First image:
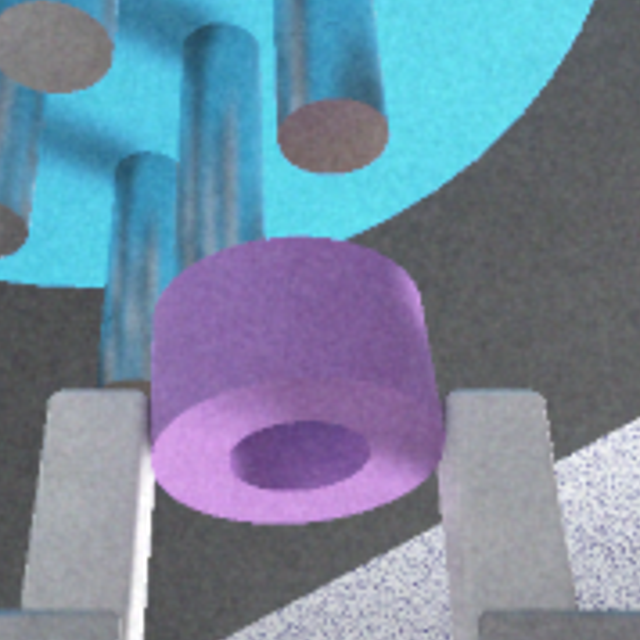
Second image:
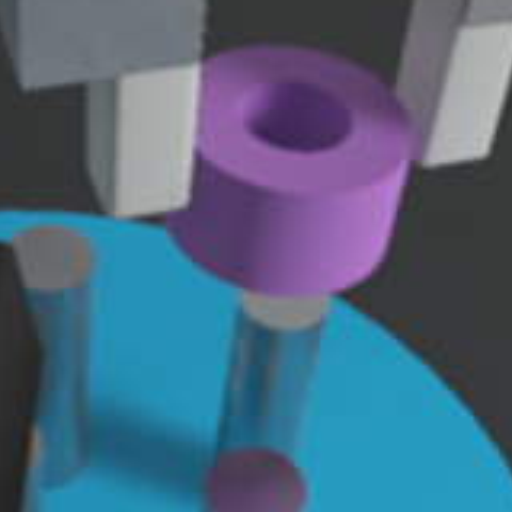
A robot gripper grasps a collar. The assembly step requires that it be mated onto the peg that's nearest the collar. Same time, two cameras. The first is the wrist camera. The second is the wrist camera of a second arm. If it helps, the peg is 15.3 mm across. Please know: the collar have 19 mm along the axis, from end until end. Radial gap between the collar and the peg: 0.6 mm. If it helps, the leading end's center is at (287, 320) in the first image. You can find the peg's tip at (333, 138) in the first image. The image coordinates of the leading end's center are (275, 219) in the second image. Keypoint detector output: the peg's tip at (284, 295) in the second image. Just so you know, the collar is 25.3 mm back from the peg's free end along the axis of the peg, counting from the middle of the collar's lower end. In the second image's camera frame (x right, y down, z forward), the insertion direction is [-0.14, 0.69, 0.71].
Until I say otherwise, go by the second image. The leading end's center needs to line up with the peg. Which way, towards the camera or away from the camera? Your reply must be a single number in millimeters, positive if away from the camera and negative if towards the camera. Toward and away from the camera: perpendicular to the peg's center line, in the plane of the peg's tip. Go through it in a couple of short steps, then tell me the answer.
The second image: leading end at (275, 219), peg at (284, 295)
The first image: leading end at (287, 320), peg at (333, 138)
Let g be the gap along the axis, d the offset away from the second image's camera, and s the offset to the right in the second image
s ≈ -3.4 mm
In the second image it looks 11.0 mm out along the axis: 0.69 g + 0.73 d + 0.01 s = 11.0
In the first image it looks 22.4 mm out along the axis: 0.74 g - 0.57 d + 0.36 s = 22.4
Solving: g = 25.2 mm, d = -8.7 mm
Answer: 8.7
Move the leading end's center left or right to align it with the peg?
right
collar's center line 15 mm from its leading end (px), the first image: (296, 424)
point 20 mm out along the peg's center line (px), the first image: (342, 256)
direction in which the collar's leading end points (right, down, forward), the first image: [-0.07, -0.76, 0.64]
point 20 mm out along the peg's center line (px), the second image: (300, 208)
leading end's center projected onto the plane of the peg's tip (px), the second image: (256, 330)
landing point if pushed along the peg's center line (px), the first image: (281, 169)
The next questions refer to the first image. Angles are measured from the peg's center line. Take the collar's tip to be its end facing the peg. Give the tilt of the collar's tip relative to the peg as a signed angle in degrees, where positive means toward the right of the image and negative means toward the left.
-2°
